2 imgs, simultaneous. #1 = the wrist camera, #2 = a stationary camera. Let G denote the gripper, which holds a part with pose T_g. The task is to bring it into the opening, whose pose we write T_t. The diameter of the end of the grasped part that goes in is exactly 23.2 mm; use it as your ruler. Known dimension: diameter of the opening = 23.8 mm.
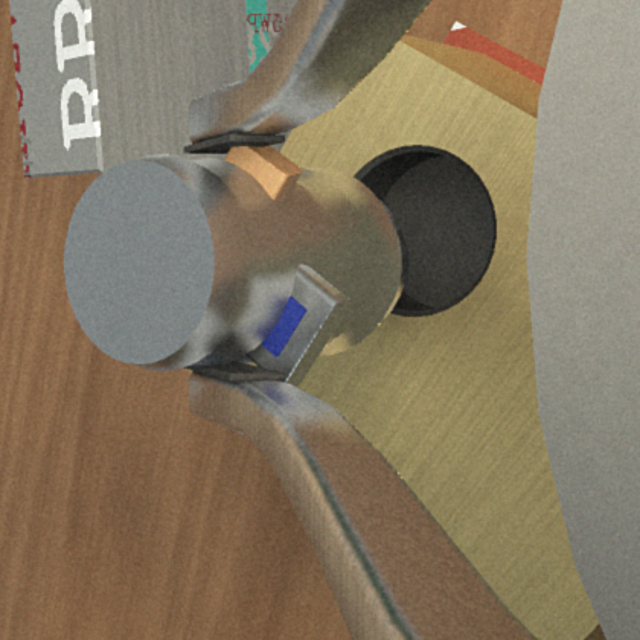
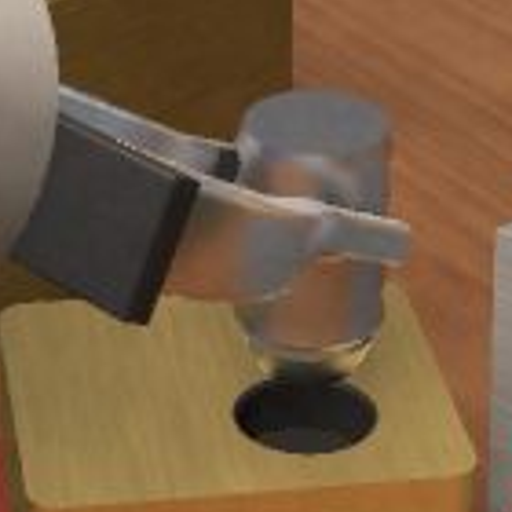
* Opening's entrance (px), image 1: (410, 231)
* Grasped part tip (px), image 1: (353, 261)
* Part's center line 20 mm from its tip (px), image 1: (270, 261)
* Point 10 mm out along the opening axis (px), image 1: (372, 230)
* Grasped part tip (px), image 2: (307, 360)
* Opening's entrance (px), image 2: (305, 413)
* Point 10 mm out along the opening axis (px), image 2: (307, 364)
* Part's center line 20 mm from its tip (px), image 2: (311, 261)
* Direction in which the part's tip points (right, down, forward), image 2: [-0.03, 0.90, 0.43]
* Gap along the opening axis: 6.9 mm
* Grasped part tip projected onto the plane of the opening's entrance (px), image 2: (306, 393)
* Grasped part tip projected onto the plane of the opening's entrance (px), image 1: (379, 261)
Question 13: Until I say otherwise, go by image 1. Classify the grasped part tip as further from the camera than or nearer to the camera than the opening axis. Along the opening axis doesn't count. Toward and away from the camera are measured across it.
Further
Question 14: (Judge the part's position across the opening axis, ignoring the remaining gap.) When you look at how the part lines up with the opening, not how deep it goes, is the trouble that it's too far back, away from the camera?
Yes
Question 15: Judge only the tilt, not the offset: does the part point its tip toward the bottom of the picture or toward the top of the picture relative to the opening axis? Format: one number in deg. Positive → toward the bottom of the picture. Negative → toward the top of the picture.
0
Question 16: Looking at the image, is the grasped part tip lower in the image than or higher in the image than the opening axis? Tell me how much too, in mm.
Lower, 4.6 mm
